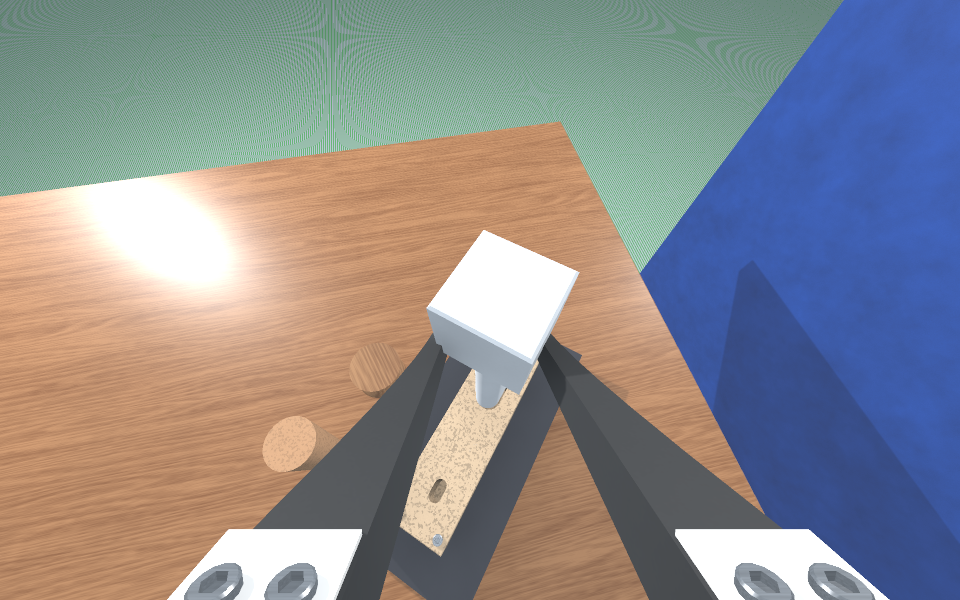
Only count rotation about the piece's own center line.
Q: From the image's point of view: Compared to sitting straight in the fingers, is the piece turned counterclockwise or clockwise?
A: clockwise
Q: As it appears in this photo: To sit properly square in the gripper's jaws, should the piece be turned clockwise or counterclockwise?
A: counterclockwise
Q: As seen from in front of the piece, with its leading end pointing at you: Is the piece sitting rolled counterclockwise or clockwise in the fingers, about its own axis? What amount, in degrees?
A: 30° counterclockwise
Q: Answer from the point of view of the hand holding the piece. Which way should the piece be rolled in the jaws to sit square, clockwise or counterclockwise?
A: counterclockwise
